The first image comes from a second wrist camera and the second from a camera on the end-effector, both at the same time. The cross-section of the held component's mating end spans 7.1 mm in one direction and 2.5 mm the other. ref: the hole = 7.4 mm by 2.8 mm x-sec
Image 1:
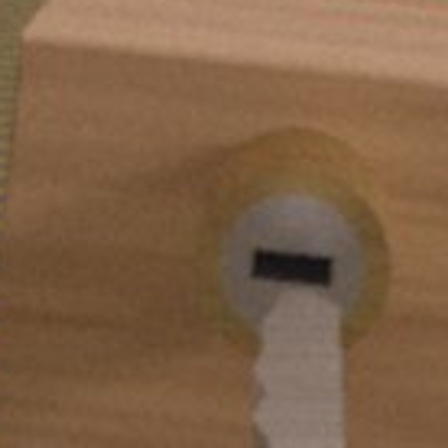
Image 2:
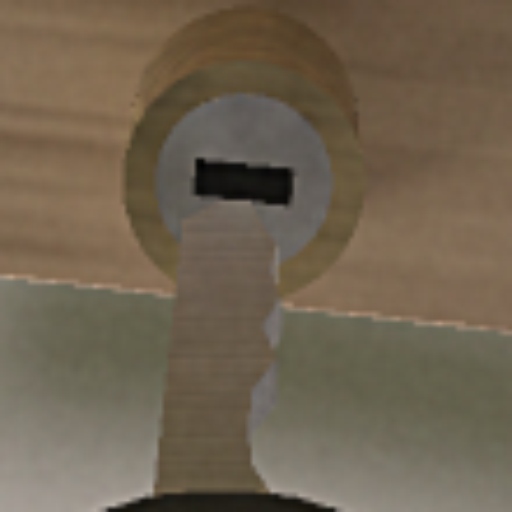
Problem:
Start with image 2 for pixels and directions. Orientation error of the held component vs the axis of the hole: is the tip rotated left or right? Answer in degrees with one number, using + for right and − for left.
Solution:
0

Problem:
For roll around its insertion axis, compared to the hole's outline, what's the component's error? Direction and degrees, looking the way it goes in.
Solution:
Counterclockwise 6°
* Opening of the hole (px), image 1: (292, 267)
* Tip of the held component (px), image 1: (296, 304)
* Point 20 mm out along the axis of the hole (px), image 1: (286, 382)
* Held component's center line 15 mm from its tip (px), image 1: (293, 399)
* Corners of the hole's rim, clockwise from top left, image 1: (253, 247), (334, 256), (330, 287), (249, 278)
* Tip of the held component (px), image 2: (235, 218)
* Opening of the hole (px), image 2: (243, 182)
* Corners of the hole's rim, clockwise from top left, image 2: (196, 158), (295, 168), (291, 206), (192, 195)
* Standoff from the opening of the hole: 6 mm
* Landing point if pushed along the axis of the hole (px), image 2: (236, 176)
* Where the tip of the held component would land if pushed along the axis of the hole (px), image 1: (297, 272)

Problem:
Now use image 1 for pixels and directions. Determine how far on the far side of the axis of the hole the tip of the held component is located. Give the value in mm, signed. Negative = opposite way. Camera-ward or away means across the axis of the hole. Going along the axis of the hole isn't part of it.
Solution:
0
